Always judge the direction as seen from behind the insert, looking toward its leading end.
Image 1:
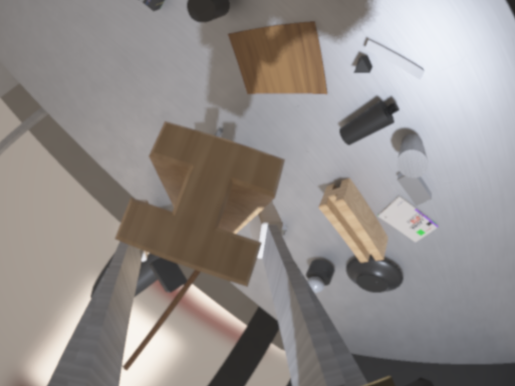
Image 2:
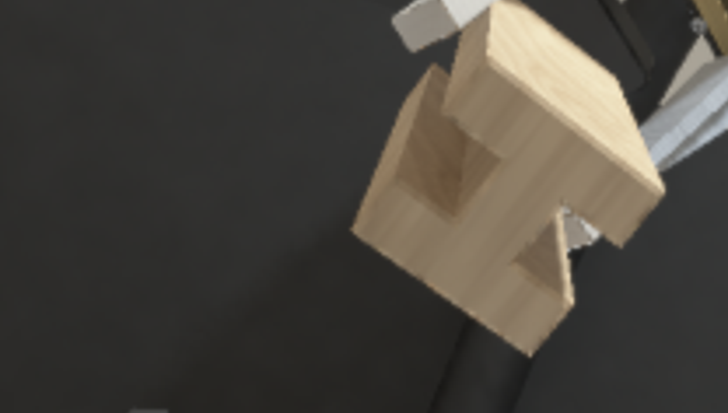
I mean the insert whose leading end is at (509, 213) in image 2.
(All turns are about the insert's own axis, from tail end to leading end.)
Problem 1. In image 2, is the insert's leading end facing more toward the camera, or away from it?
Toward

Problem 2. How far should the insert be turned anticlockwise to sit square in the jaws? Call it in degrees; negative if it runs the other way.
21

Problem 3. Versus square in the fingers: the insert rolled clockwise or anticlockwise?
Clockwise
